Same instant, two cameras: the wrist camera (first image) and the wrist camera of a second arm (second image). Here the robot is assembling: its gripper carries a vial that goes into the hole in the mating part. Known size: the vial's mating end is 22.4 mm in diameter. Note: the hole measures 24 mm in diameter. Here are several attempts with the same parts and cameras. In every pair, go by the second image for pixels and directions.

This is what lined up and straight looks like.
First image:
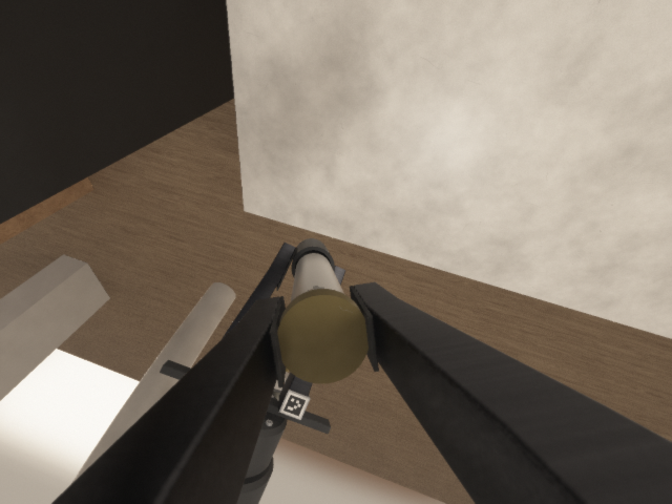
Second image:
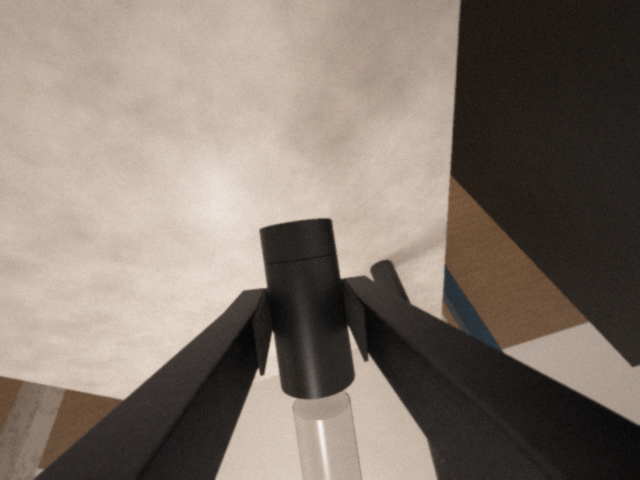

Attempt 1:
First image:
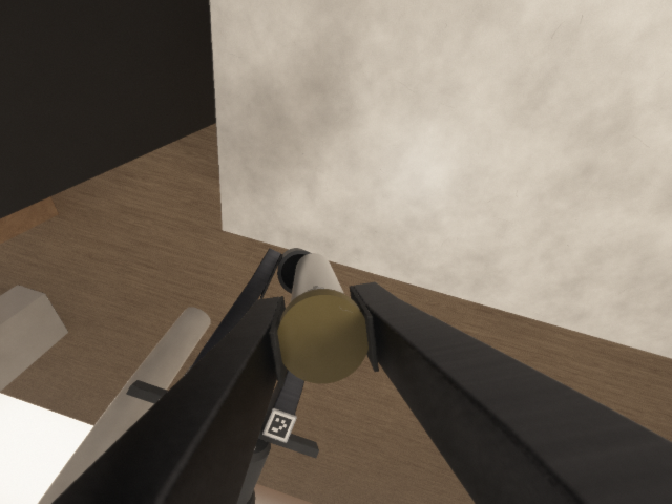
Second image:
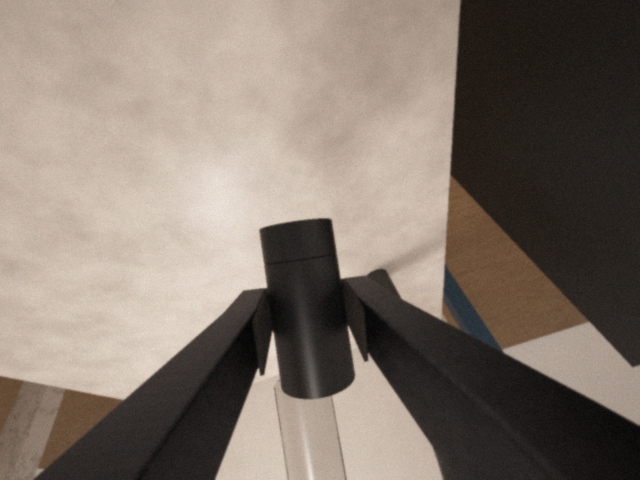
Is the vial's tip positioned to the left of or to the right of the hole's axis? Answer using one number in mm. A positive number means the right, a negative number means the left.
-6.6
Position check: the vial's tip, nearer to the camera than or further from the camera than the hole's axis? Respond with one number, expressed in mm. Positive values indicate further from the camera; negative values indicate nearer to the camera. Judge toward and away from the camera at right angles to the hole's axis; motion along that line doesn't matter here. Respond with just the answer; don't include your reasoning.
5.2
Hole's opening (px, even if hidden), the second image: (317, 378)
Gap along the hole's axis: 1.4 mm

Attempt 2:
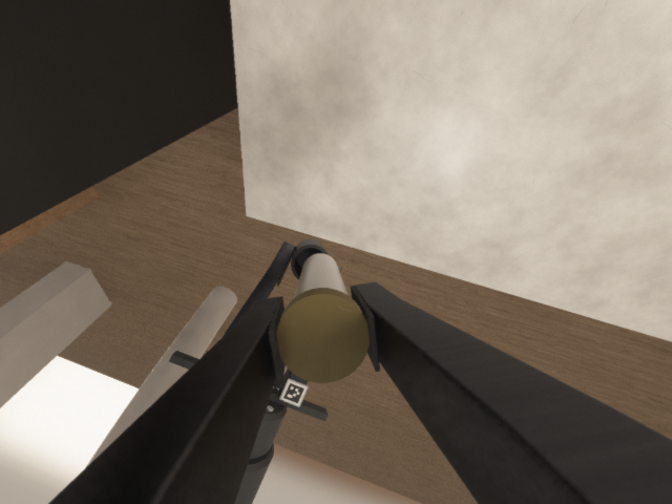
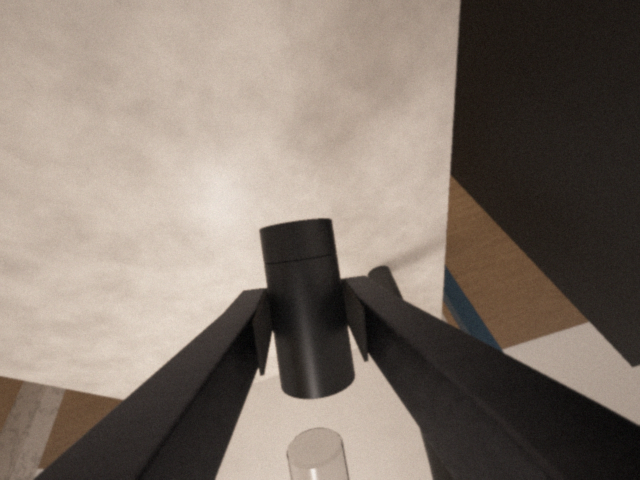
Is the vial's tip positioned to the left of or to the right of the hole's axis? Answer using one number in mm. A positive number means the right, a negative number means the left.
-5.0
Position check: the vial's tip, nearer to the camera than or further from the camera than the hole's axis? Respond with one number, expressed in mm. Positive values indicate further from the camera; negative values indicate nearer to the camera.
2.3
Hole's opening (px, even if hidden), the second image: (317, 378)
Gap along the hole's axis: 25.6 mm

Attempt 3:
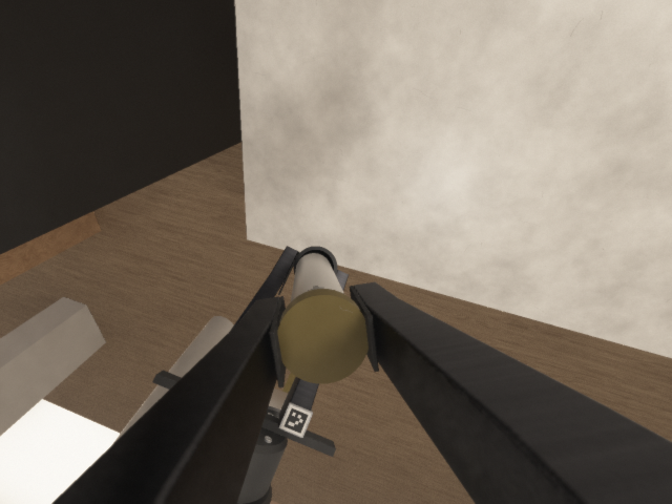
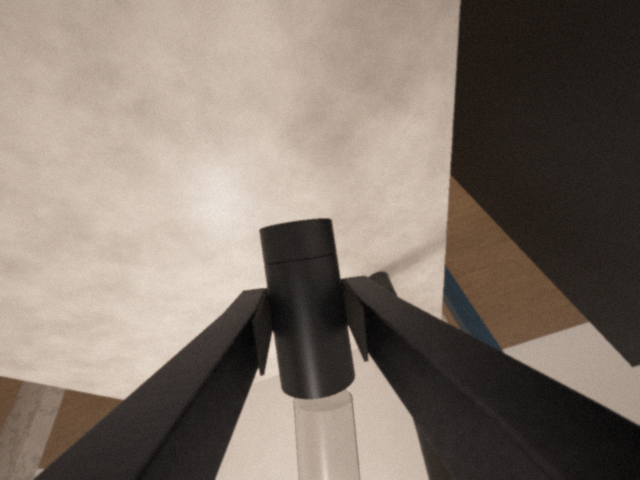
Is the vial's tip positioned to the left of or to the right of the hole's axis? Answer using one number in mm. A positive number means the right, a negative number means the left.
0.8
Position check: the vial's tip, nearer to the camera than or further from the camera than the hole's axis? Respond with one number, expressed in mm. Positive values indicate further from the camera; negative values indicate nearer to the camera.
-1.9
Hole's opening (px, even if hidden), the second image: (317, 378)
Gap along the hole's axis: 5.7 mm

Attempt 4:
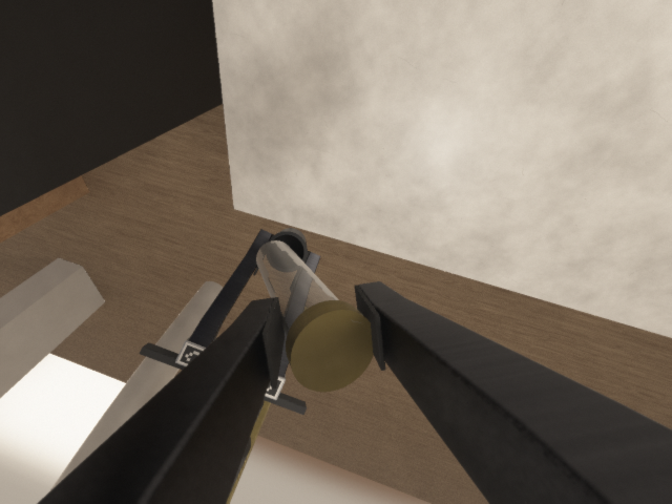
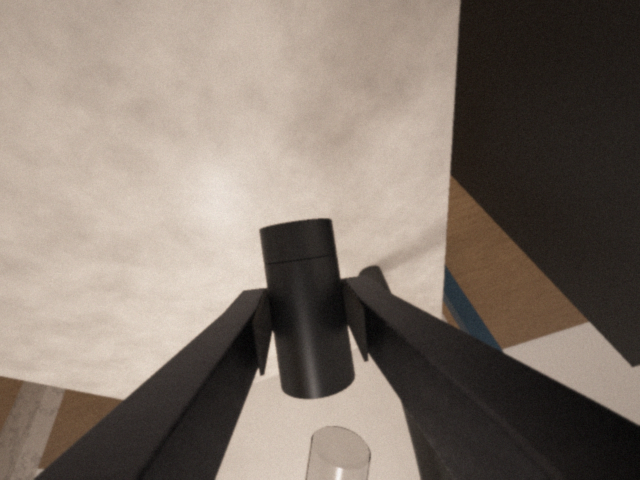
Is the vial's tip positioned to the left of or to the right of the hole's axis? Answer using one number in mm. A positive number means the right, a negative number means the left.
5.1
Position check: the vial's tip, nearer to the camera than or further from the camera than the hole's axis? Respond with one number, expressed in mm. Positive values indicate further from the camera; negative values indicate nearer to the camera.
-3.3
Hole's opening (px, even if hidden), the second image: (317, 378)
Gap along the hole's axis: 23.1 mm
